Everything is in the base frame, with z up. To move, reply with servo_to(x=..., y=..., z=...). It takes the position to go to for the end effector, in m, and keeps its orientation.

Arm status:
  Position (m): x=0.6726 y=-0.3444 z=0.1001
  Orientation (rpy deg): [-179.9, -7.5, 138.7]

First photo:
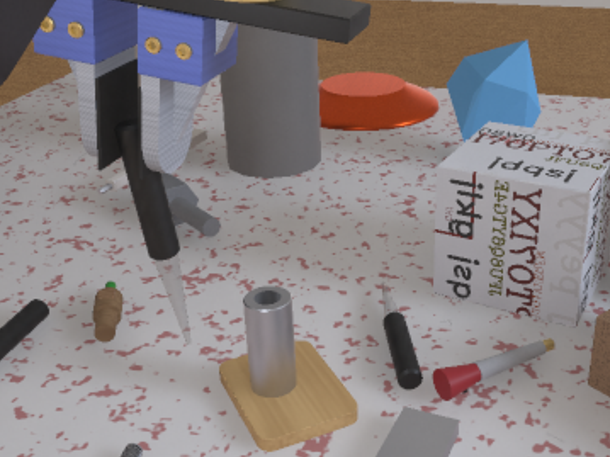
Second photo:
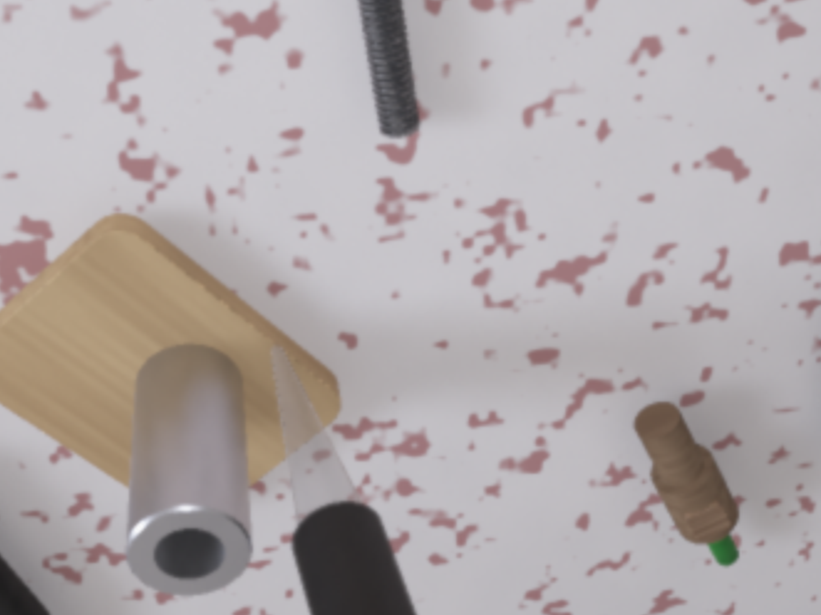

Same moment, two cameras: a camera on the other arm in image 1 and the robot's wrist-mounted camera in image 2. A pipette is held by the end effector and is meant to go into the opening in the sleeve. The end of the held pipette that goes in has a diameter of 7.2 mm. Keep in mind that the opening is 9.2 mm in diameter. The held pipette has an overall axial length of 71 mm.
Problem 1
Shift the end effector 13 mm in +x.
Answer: servo_to(x=0.6856, y=-0.3444, z=0.1001)
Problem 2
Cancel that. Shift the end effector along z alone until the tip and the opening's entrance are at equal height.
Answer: servo_to(x=0.6726, y=-0.3444, z=0.0991)
